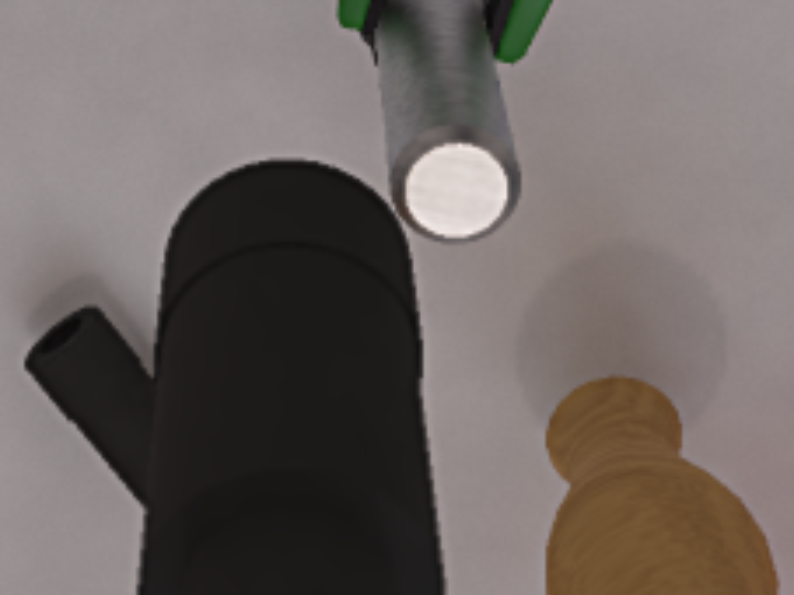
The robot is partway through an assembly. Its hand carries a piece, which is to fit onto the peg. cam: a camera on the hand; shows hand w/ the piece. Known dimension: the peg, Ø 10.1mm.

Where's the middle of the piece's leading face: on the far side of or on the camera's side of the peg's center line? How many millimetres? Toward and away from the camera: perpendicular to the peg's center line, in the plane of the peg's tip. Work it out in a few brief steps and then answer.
Leading end at (287, 271), peg at (456, 190)
Gap along the axis ≈ 3.2 mm
Pushed straight on, it lands at (287, 252)
Its miss has a component of 50.6 px away from the camera
Scale that way ≈ 11.78 px/mm
Offset = 50.6 / 11.78 = 4.3 mm
Answer: far side, 4.3 mm
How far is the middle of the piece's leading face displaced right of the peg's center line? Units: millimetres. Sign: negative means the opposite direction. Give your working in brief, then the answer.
Leading end at (287, 271), peg at (456, 190)
Gap along the axis ≈ 3.2 mm
Pushed straight on, it lands at (287, 252)
Its miss has a component of 172.9 px left
Scale that way ≈ 13.04 px/mm
Offset = 172.9 / 13.04 = 13.3 mm
Answer: -13.3
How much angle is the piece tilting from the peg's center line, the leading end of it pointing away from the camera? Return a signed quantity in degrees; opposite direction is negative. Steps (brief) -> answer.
Leading end at (287, 271)
30 mm back along its center line: (289, 481)
If it were straight, that would be at (284, 481)
The difference has a component of 0.2 px away from the camera
At about 13.62 px/mm, that's 0.2 / 13.62 = 0.0 mm
Its rear end leans asin(0.0 / 30) = 0° that way
Answer: 0
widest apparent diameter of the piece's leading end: 248 px
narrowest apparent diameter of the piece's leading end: 221 px
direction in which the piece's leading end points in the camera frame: [0.05, -0.38, 0.93]
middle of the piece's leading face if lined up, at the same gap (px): (459, 208)
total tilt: 1°
